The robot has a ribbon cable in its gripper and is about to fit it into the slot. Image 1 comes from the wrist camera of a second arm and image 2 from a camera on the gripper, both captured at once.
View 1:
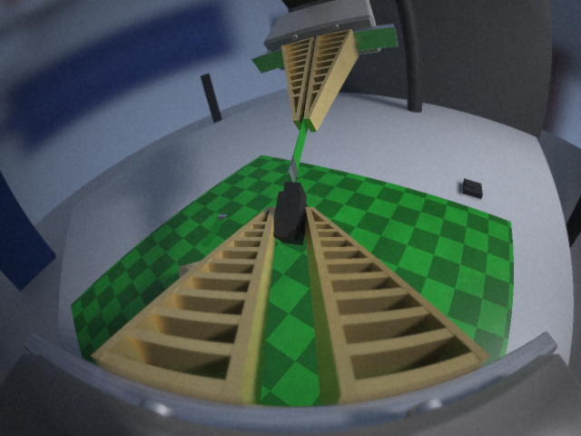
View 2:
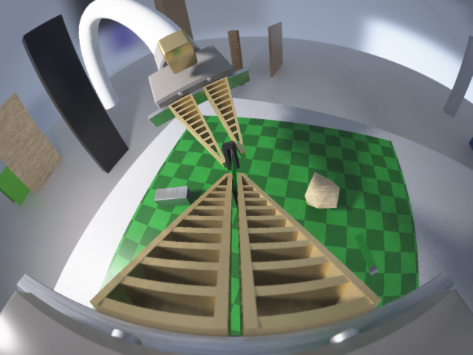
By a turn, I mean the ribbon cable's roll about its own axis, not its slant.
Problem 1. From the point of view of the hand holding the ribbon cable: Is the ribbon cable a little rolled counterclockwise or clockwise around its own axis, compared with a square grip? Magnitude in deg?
13 deg counterclockwise
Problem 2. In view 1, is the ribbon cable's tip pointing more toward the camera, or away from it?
Toward
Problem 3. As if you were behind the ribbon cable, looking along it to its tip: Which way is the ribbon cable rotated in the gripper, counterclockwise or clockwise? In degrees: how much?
13 deg counterclockwise
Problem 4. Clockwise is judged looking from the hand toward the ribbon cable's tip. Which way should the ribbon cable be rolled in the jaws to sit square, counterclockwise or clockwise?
Clockwise
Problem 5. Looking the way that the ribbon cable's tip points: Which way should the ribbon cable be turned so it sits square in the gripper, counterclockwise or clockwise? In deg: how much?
13 deg clockwise
